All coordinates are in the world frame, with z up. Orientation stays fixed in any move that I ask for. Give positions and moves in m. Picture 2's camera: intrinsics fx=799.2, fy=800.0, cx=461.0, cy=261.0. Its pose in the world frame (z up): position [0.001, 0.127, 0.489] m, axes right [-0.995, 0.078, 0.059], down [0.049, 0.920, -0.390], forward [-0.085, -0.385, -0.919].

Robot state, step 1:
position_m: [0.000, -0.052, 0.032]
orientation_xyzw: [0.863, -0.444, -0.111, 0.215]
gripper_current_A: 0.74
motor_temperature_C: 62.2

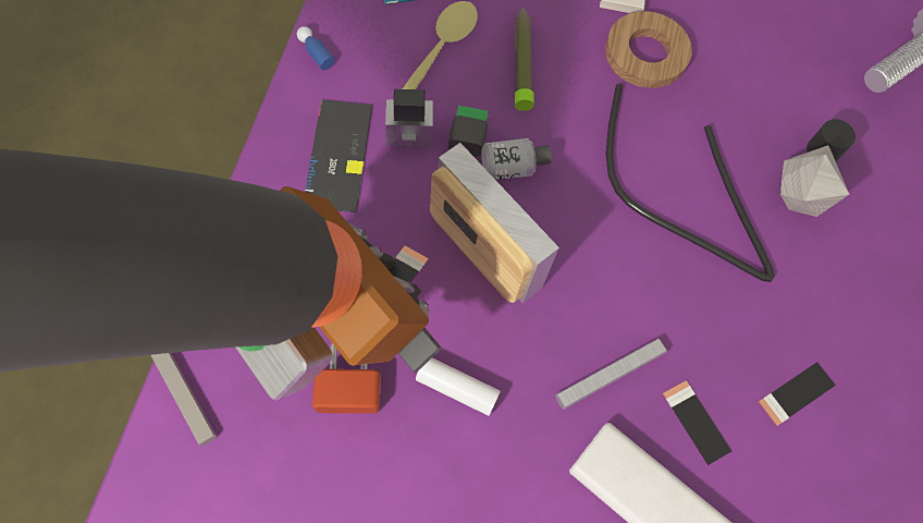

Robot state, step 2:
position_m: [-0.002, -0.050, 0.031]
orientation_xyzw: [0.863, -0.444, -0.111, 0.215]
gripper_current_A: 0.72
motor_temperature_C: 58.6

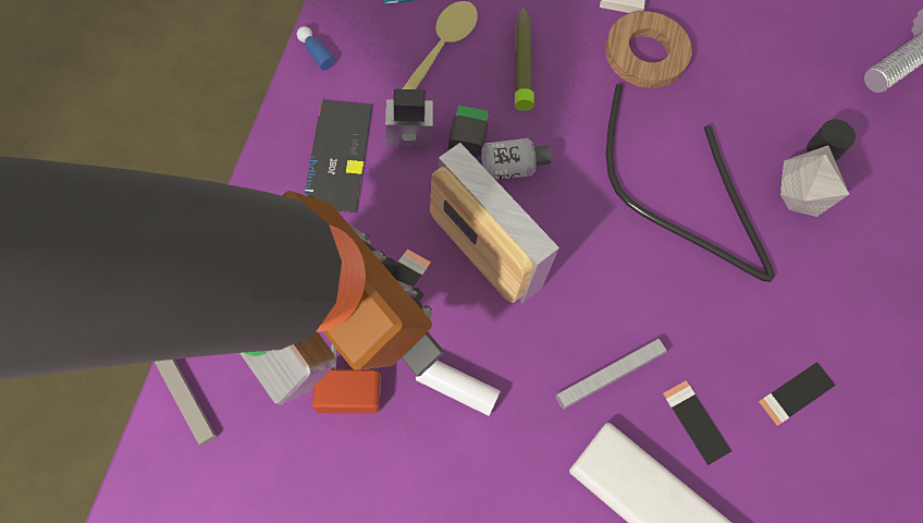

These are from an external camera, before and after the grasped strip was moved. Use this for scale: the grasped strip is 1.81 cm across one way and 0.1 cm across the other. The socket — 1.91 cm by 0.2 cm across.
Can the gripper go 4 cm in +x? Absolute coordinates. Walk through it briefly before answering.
Now at [-0.002, -0.050, 0.031]
Move by [0.040, 0.000, 0.000]
x: -0.002 + 0.040 = 0.038
y: -0.050 + 0.000 = -0.050
z: 0.031 + 0.000 = 0.031
Answer: [0.038, -0.050, 0.031]

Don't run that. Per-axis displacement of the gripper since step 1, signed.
[-0.002, 0.002, -0.001]
